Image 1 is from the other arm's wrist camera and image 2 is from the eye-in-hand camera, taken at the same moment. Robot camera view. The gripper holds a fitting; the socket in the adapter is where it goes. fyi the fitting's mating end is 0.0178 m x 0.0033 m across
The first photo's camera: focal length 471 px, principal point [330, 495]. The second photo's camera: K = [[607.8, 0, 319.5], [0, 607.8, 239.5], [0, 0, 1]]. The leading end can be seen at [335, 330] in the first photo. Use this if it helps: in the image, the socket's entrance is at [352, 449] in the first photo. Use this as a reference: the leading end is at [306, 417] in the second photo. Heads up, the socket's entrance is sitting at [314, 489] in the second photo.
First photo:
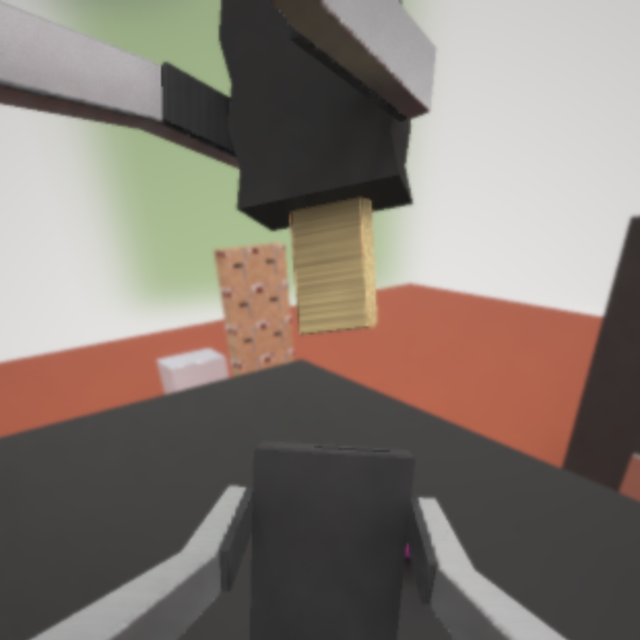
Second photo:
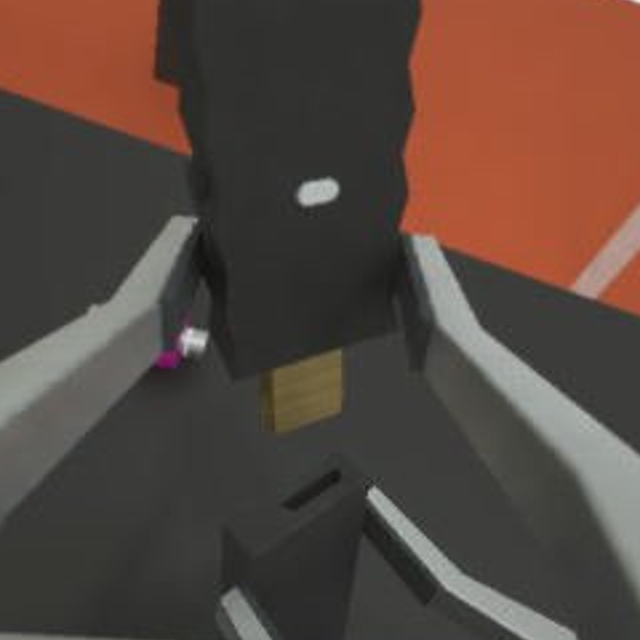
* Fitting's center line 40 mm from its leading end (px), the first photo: [321, 113]
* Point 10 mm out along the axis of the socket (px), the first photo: [355, 404]
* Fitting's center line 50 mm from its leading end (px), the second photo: [298, 203]
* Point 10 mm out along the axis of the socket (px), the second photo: [317, 457]
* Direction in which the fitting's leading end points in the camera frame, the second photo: [0.01, 0.86, 0.52]
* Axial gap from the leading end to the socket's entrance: 25 mm
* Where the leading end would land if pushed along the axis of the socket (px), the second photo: [297, 503]
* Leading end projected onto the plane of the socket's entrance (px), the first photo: [328, 448]
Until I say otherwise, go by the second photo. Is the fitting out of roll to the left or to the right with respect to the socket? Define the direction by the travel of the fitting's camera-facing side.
Left
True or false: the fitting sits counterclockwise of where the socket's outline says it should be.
False.
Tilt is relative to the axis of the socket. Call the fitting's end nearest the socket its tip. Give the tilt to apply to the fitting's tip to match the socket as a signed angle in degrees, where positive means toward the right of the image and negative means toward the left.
-5°
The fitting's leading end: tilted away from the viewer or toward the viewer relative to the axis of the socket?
Away
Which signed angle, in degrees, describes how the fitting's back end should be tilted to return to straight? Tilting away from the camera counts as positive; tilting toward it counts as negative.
+5°
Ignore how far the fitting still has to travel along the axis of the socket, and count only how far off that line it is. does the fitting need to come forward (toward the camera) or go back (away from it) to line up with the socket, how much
back, 4 mm
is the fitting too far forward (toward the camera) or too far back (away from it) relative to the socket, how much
too far forward, 4 mm
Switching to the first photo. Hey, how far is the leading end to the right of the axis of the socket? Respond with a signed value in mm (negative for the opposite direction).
-6
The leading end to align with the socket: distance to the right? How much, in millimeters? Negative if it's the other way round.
6
